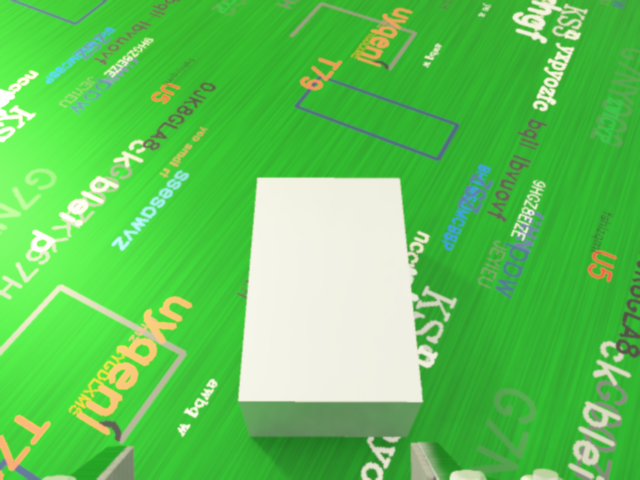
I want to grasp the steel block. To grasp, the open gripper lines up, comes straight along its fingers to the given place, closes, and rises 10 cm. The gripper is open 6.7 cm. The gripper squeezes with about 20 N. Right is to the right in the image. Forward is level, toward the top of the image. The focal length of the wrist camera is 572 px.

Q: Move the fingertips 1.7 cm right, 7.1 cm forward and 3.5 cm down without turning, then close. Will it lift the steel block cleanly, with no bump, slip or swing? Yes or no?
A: Yes

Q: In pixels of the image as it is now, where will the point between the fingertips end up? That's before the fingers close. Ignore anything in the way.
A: (336, 290)
